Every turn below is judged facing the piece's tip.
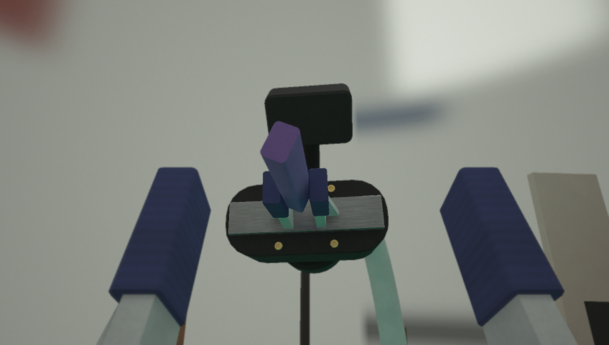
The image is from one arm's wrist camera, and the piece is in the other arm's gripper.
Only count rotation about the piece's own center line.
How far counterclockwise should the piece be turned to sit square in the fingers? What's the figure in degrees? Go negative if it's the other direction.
25.2

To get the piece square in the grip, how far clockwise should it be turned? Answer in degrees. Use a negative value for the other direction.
-25.2
